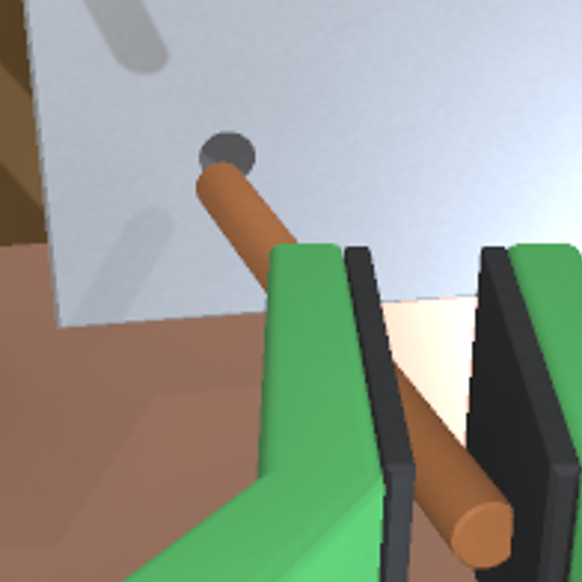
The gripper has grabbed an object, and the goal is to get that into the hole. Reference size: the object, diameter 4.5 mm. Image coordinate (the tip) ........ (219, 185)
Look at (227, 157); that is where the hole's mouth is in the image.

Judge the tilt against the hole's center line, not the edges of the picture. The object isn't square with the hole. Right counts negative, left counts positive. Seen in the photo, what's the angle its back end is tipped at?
-12°
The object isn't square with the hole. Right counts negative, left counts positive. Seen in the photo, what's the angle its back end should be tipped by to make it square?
12°
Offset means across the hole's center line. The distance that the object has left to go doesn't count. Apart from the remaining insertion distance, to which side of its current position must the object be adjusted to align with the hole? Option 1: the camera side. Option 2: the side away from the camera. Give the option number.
2
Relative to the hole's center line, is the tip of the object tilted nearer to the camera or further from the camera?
further
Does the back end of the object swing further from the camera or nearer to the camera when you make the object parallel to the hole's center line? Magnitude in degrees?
5 degrees further
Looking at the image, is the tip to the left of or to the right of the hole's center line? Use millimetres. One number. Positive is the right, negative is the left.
-1
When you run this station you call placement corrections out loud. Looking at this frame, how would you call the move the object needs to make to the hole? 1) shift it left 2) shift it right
2
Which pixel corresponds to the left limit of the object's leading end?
(195, 191)
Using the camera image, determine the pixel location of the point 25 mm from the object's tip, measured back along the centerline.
(302, 293)
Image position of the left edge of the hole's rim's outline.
(199, 161)
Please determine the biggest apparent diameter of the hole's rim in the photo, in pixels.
57
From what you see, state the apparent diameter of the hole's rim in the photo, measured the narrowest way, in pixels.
50
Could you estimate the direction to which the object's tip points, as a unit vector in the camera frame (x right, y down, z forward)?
[-0.23, -0.33, 0.92]
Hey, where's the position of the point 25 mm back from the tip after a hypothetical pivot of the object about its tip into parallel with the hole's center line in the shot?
(241, 331)
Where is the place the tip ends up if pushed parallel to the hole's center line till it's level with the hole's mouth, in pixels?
(212, 140)
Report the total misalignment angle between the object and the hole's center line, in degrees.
13
